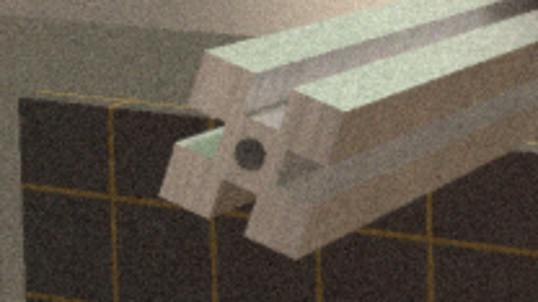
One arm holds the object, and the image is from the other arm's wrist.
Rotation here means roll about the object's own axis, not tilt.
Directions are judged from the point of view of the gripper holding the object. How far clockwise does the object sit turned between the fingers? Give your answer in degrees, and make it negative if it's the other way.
-16
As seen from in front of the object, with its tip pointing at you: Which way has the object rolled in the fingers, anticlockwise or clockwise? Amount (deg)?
16 degrees clockwise
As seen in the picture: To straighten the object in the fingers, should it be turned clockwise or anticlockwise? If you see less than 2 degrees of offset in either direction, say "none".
Anticlockwise
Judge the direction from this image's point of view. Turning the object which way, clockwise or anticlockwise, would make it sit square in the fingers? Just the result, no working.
Anticlockwise
